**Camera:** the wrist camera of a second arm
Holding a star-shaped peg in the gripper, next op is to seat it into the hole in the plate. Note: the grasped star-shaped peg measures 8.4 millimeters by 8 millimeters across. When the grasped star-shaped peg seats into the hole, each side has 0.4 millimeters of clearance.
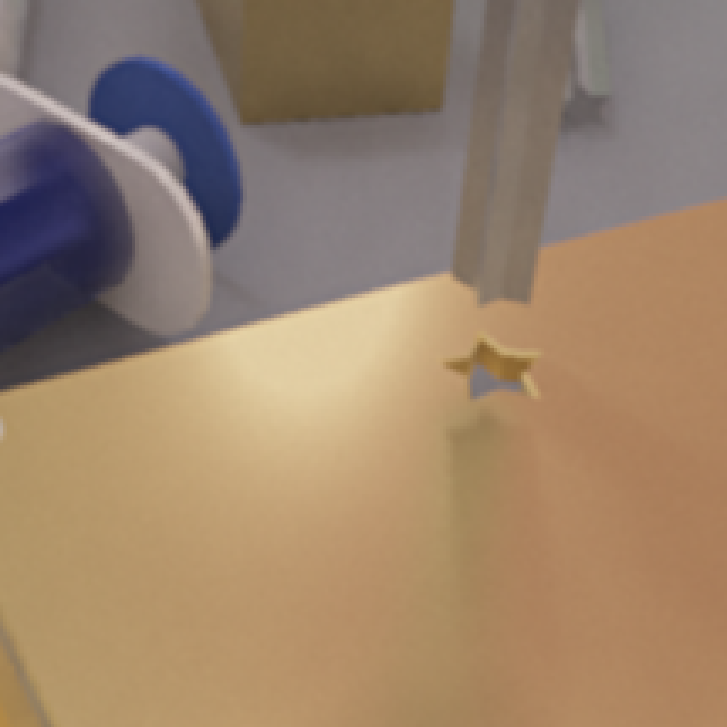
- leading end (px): [495, 284]
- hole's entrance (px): [493, 368]
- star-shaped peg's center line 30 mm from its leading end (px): [536, 8]
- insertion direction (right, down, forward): [-0.07, 0.77, 0.63]
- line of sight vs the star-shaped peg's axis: 54°
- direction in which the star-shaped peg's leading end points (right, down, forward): [-0.07, 0.77, 0.64]
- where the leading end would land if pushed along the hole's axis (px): [485, 353]
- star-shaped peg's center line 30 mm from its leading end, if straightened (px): [534, 7]

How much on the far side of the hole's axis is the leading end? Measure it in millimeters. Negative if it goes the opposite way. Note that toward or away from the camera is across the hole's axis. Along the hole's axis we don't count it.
2.2

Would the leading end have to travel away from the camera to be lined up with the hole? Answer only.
no

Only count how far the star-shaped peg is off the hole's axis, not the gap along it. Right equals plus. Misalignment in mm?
-1.0 mm

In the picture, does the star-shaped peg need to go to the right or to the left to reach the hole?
It needs to go to the right.
